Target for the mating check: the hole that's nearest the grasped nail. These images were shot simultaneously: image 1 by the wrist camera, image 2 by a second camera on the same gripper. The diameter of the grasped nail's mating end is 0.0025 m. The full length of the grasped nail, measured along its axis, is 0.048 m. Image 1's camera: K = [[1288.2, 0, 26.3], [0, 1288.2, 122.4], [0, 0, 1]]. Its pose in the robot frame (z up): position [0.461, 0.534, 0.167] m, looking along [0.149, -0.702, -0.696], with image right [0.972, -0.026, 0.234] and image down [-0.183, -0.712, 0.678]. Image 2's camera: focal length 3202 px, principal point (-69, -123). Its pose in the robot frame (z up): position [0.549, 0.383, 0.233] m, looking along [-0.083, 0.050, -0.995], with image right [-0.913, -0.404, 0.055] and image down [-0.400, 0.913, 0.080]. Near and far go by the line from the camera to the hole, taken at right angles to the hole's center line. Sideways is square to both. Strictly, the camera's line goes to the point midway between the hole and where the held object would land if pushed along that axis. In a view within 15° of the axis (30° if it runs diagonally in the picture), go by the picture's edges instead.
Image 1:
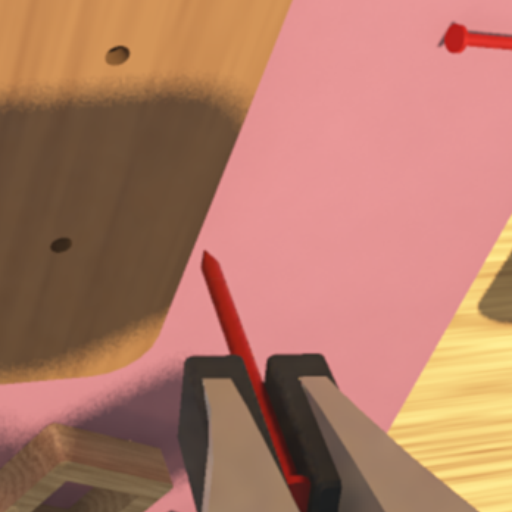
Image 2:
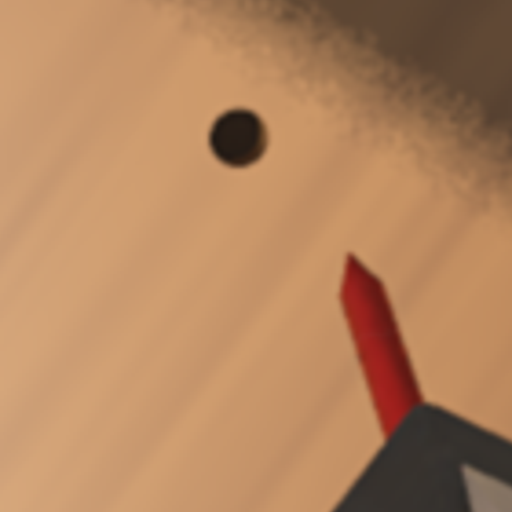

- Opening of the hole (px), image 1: (117, 55)
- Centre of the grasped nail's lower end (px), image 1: (204, 250)
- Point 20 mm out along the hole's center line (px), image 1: (157, 145)
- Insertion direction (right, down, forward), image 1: [-0.23, -0.68, 0.70]
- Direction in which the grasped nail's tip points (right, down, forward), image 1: [-0.06, -0.43, 0.90]
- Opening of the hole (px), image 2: (238, 138)
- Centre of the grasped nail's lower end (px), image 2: (349, 255)
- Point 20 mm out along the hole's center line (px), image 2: (289, 191)
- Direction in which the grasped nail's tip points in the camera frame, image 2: [-0.06, -0.43, 0.90]
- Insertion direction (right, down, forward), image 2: [-0.06, -0.08, 1.00]
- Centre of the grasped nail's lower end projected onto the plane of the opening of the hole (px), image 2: (237, 136)
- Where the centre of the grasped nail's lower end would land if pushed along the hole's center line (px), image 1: (118, 56)
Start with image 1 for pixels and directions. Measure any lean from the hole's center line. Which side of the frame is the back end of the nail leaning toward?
Left
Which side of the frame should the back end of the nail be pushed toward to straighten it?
Right
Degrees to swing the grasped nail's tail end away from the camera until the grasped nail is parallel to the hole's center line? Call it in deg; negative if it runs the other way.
21
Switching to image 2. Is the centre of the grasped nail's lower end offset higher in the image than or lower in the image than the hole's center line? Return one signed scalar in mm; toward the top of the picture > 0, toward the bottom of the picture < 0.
0.1
